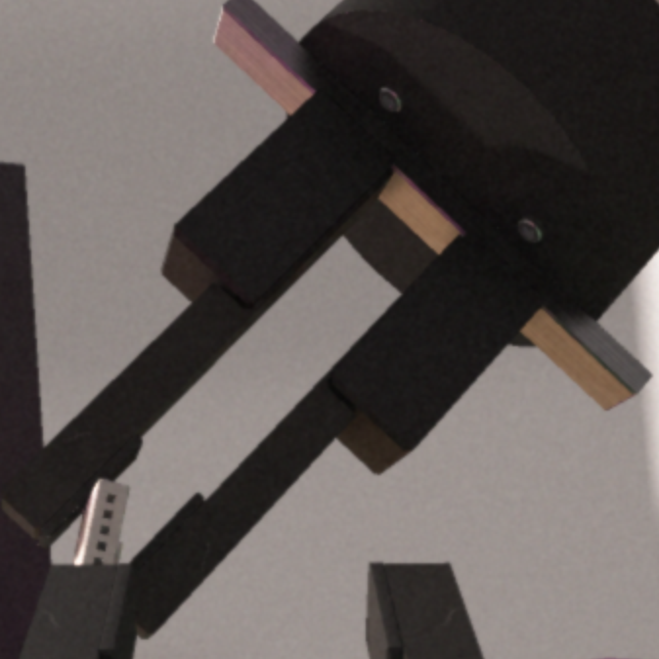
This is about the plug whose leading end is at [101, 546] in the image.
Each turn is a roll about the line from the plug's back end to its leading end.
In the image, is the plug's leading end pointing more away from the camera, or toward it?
toward

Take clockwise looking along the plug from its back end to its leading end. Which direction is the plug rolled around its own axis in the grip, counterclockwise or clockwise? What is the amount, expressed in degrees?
clockwise, 32 degrees
